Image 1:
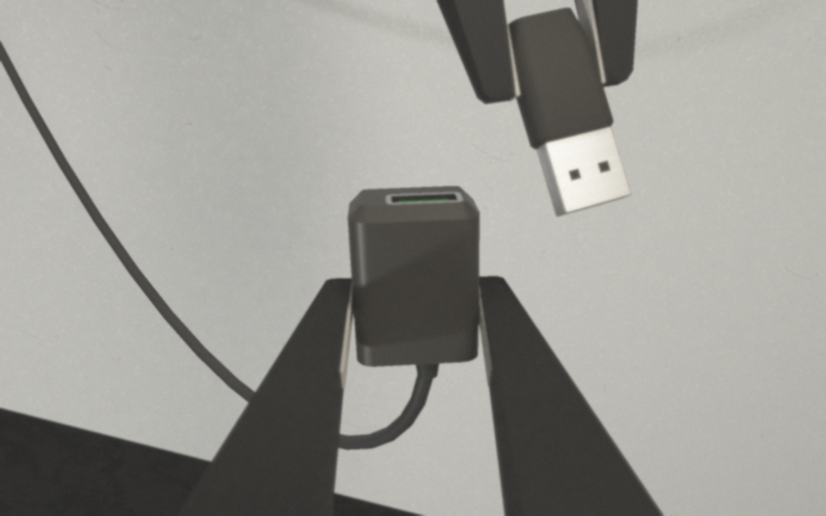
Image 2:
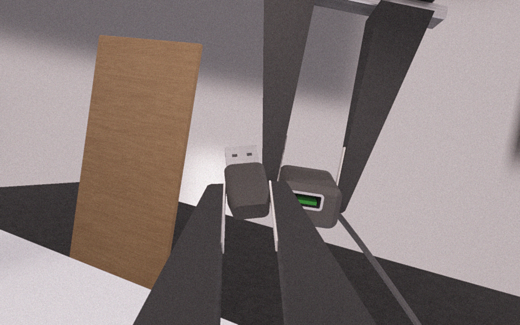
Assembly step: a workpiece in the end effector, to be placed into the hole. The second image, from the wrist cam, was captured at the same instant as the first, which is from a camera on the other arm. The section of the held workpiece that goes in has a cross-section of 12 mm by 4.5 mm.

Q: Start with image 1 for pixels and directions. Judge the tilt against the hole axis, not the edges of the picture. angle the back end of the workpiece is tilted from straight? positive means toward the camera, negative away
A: -21°
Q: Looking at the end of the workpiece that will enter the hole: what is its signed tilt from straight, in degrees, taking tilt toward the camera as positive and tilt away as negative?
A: 21°
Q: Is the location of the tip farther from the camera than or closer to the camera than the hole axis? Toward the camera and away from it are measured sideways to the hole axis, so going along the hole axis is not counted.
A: closer
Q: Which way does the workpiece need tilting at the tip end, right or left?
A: Left
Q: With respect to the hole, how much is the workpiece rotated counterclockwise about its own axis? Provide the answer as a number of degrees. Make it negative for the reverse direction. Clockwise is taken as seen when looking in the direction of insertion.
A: 10
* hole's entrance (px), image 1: (423, 198)
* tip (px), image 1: (593, 206)
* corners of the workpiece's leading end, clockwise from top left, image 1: (555, 217), (566, 213), (632, 195), (619, 199)
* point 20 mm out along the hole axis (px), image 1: (421, 89)
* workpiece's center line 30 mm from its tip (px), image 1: (542, 35)
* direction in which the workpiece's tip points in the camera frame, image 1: [0.28, 0.96, -0.04]
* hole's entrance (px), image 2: (304, 200)
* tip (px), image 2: (240, 150)
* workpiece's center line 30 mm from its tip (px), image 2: (250, 206)
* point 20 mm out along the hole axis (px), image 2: (308, 218)
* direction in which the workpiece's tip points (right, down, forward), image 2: [-0.14, -0.60, 0.78]
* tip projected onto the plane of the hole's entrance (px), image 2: (241, 149)
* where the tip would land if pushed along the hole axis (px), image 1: (592, 217)
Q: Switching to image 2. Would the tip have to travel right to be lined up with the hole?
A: yes
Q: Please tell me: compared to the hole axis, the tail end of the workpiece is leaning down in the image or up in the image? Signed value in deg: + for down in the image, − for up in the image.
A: 25
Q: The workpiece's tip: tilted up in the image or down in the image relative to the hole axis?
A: up
